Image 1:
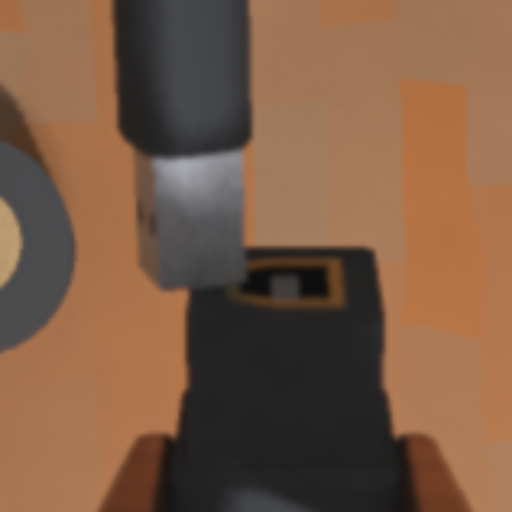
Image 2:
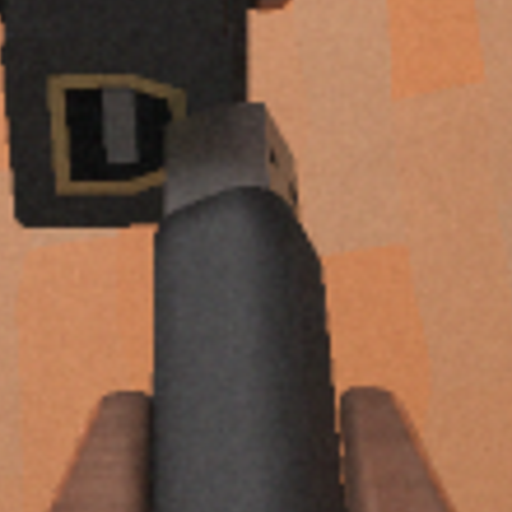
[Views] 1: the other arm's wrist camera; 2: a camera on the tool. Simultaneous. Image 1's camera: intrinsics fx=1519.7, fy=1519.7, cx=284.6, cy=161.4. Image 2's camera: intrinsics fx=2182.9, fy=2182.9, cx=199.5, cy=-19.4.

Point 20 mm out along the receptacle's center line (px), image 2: (109, 313)
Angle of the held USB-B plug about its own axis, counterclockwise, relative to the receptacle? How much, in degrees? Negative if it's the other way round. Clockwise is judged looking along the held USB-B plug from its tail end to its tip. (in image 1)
23
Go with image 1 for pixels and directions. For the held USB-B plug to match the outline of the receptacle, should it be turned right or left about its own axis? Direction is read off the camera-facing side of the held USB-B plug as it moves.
Left
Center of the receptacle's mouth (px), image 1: (285, 281)
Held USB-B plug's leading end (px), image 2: (233, 146)
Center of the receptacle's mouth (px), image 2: (119, 134)
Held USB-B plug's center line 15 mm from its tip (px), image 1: (183, 105)
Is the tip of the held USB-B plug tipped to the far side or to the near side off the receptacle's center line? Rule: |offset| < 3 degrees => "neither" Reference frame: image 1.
neither
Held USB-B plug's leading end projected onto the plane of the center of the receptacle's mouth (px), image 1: (189, 276)
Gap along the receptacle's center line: 0 mm
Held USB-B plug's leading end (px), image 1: (189, 274)
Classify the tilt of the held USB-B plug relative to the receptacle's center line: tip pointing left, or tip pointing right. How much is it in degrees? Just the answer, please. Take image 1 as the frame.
1 degree right
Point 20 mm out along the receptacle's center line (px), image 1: (285, 53)
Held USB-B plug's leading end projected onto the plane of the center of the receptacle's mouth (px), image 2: (233, 144)
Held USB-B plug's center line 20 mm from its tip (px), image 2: (241, 329)
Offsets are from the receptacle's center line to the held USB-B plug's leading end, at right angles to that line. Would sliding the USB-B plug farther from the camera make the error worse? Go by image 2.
Yes
